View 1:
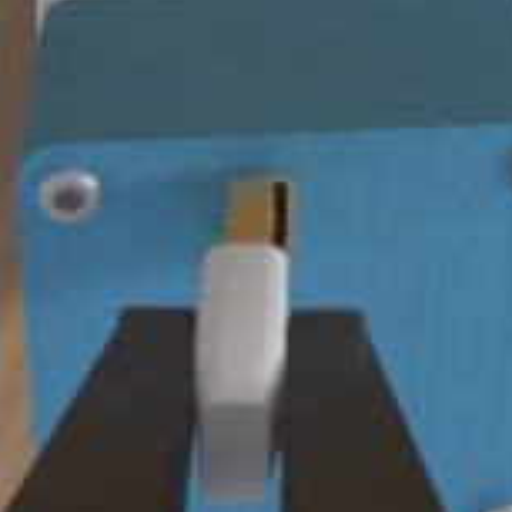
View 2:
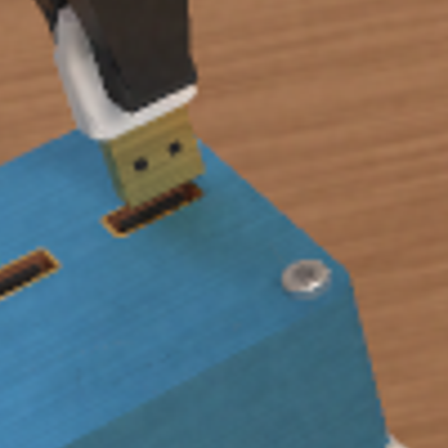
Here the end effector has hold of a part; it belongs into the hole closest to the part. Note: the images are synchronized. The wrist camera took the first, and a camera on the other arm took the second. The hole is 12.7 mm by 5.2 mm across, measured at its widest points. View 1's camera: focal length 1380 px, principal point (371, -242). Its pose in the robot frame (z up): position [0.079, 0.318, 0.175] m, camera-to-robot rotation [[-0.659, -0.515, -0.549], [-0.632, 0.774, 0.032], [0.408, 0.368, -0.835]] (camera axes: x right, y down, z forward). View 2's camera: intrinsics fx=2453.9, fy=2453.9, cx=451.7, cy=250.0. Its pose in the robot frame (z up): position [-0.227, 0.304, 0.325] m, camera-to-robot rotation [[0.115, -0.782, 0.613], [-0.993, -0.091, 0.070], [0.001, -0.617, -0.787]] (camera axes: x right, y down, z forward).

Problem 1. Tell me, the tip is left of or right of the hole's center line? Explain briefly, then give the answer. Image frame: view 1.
Tip at (250, 220), hole at (262, 230)
Gap along the axis ≈ 1.4 mm
Pushed straight in, it lands at (250, 211)
Its miss has a component of 11.2 px left
Scale that way ≈ 9.37 px/mm
Offset = 11.2 / 9.37 = 1.2 mm
Answer: Left
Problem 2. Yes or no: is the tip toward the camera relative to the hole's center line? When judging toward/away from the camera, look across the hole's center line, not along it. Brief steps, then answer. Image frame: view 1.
View 1: tip at (250, 220), hole at (262, 230)
View 2: tip at (162, 185), hole at (152, 206)
Let g be the gap along the axis, d the offset away from view 1's camera, and s the offset to the right in view 1
s ≈ -1.2 mm
In view 1 it looks -1.1 mm out along the axis: 0.66 g + 0.75 d = -1.1
In view 2 it looks 2.4 mm out along the axis: 0.82 g - 0.21 d - 0.53 s = 2.4
Solving: g = 1.4 mm, d = -2.7 mm
Answer: Yes
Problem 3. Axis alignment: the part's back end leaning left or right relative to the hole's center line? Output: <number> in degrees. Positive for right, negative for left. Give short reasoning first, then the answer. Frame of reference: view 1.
Tip at (250, 220)
20 mm back along its center line: (240, 370)
If it were straight, that would be at (261, 370)
The difference has a component of 20.4 px left
At about 10.88 px/mm, that's 20.4 / 10.88 = 1.9 mm
Its back end leans asin(1.9 / 20) = 5° that way, so its tip points right
Answer: -5
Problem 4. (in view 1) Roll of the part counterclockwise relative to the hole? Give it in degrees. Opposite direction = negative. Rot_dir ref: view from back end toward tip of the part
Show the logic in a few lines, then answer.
Across its tip, its midline runs from (229, 220) to (272, 221)
Matched to the hole, that would run from (229, 220) to (272, 221)
So it's rolled about 0°
Answer: 0
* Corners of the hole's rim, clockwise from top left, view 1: (239, 184), (288, 181), (285, 275), (238, 278)
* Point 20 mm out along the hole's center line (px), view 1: (274, 379)
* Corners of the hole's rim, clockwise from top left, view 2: (103, 218), (183, 178), (201, 194), (120, 235)
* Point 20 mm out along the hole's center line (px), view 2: (116, 87)
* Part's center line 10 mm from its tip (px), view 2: (142, 124)
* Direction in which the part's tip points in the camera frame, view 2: [0.21, 0.82, 0.53]
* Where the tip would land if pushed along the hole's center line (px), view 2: (164, 194)
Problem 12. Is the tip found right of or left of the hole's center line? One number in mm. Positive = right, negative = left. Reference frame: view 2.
2.1
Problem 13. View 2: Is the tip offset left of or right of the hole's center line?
Right
